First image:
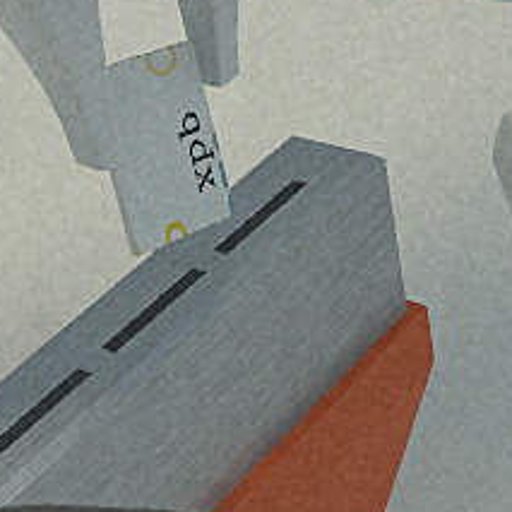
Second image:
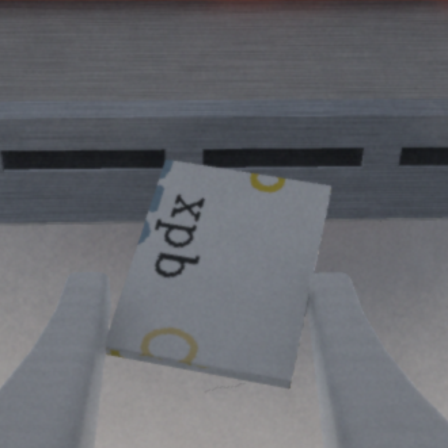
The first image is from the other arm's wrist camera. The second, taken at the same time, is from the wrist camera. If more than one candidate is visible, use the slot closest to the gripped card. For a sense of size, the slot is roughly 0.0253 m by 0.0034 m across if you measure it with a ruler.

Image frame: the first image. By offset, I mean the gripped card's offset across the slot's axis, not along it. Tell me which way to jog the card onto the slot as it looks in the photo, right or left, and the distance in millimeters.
Left, 8 millimeters
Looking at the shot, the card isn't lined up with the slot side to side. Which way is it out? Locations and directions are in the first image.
Right
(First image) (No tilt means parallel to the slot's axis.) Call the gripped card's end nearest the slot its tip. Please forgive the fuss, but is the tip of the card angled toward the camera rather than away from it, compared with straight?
Yes
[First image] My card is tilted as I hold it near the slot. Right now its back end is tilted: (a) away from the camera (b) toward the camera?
a
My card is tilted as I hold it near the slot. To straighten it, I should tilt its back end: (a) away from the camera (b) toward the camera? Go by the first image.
b
